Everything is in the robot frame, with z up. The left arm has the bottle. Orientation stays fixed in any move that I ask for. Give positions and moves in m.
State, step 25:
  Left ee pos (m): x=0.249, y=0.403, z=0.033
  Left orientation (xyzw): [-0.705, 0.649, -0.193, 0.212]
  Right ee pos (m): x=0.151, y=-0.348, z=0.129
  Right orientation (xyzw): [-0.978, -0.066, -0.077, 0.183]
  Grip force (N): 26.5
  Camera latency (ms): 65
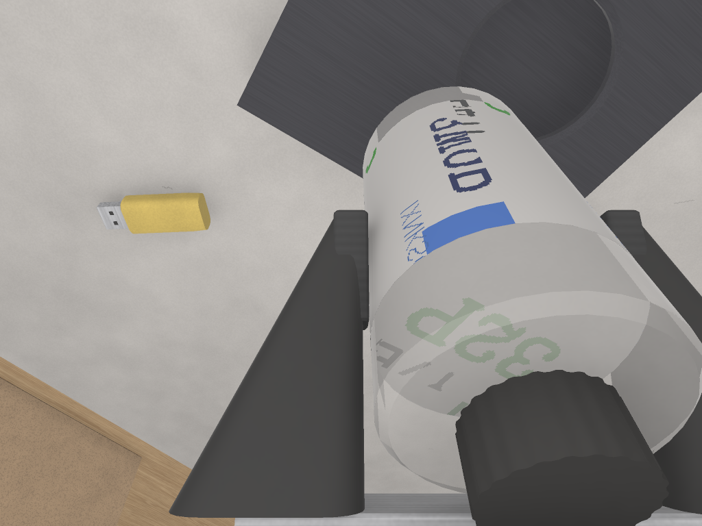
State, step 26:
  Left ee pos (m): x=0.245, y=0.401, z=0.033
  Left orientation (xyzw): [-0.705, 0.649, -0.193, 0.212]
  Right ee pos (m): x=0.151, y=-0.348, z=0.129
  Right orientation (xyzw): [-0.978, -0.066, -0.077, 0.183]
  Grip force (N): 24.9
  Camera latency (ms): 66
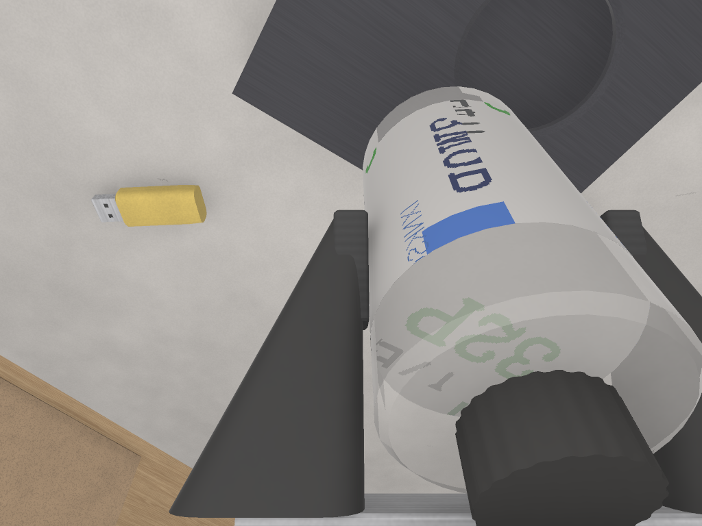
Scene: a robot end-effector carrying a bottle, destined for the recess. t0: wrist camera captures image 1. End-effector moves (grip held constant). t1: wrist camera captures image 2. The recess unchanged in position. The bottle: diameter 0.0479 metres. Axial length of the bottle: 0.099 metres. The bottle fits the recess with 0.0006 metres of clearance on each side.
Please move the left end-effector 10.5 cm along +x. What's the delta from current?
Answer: x=0.105, y=0.000, z=0.000
